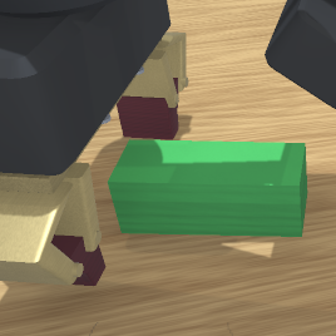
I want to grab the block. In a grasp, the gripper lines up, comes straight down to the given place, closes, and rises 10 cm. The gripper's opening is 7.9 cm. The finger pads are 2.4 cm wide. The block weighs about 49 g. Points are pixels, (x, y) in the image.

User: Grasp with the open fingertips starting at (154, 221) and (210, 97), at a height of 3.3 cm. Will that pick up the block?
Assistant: No
